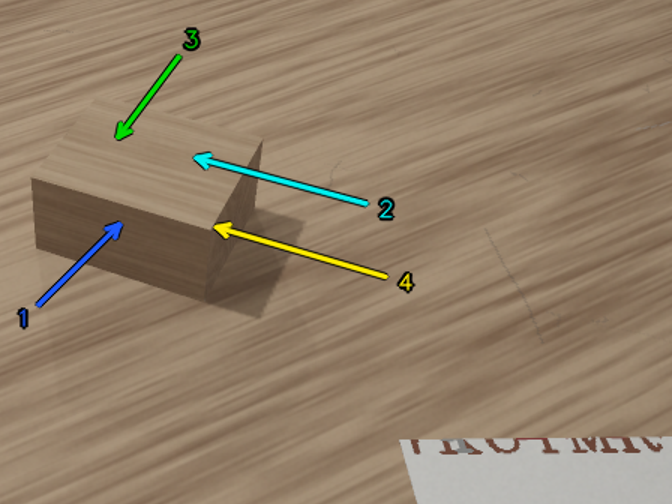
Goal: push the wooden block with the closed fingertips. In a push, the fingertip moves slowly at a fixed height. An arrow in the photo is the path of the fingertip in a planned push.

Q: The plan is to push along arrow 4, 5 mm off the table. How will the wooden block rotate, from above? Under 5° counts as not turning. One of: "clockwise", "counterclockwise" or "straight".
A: straight
